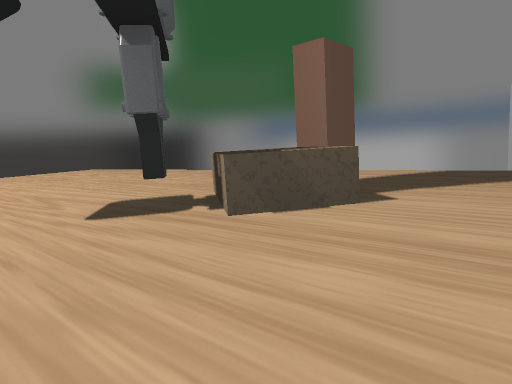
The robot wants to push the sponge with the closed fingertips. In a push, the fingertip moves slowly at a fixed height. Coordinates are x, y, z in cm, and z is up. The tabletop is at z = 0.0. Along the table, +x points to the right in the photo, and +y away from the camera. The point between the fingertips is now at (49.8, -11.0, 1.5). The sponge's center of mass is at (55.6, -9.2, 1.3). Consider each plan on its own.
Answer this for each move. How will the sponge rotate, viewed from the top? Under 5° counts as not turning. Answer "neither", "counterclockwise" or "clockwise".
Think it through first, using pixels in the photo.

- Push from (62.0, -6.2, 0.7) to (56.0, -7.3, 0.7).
Center of mass: (270, 172)
Path: (366, 171) to (276, 179)
Looking along the push, its line passes 1.9 cm right of the center of mass.
Pushing on the right turns it counterclockwise.
Answer: counterclockwise

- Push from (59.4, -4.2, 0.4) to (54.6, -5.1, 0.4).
Center of mass: (270, 172)
Path: (322, 175) to (252, 181)
Looking along the push, its line passes 4.3 cm right of the center of mass.
Pushing on the right turns it counterclockwise.
Answer: counterclockwise

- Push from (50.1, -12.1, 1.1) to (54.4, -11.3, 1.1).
Center of mass: (270, 172)
Path: (155, 188) to (248, 180)
Looking along the push, its line passes 1.8 cm right of the center of mass.
Pushing on the right turns it counterclockwise.
Answer: counterclockwise
